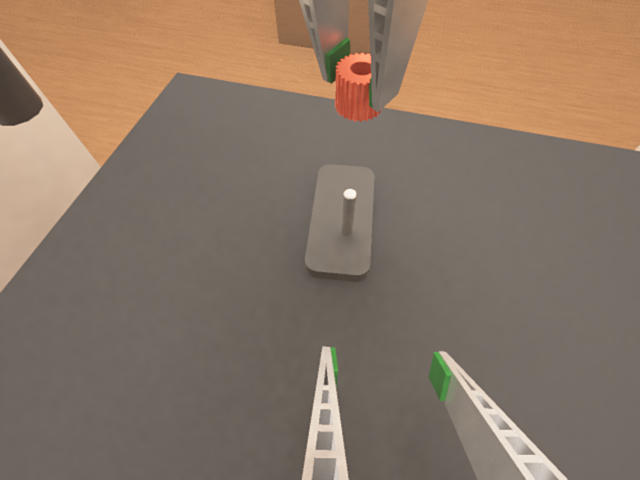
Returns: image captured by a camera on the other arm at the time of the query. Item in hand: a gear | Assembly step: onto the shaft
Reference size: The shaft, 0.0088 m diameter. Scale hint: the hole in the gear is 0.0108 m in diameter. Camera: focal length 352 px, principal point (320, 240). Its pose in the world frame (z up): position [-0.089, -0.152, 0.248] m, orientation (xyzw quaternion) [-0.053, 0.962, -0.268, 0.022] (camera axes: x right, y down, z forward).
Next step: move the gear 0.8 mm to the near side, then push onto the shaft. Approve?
Not yet. That move goes the wrong way. Shift the gear 0.8 mm to the far side. Then push it straight on.
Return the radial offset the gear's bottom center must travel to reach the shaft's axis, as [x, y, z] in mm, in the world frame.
[0.1, -0.8, 0.0]
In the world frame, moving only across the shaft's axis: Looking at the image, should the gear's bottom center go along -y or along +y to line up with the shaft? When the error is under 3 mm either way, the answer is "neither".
neither
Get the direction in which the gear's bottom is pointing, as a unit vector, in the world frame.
[0.00, 0.00, -1.00]
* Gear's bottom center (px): (358, 106)
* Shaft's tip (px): (350, 193)
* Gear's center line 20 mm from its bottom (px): (361, 68)
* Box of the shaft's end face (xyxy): [344, 189, 355, 197]
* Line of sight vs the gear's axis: 52°
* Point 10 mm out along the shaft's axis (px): (351, 183)
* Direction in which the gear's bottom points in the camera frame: [0.02, 0.52, 0.85]
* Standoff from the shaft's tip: 70.7 mm
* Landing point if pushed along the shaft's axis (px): (350, 194)
